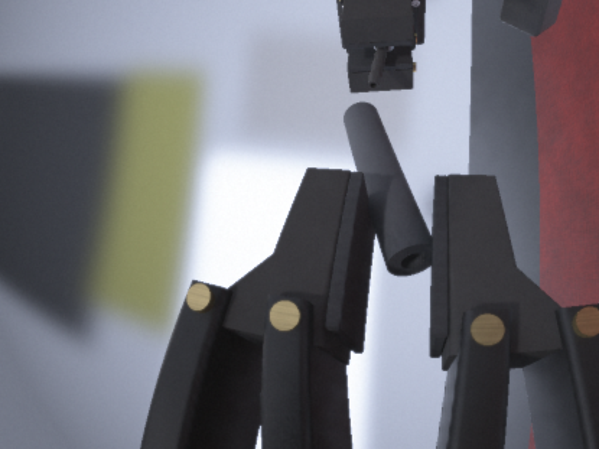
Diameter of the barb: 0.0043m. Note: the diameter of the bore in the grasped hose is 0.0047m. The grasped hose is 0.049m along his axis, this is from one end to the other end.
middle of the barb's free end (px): (373, 85)
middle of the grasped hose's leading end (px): (360, 116)
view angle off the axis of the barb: 40°
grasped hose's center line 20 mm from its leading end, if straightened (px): (347, 174)
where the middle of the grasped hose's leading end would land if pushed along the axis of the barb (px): (368, 85)
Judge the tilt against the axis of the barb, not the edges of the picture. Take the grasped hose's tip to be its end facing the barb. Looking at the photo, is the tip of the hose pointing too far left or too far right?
It's pointing too far left.
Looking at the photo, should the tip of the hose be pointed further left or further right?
It should be pointed further right.
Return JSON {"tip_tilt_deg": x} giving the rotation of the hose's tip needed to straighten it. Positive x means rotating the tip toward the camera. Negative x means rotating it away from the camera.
{"tip_tilt_deg": 15}
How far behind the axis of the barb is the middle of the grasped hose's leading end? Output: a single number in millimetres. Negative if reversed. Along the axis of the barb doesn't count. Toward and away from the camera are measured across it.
0.6
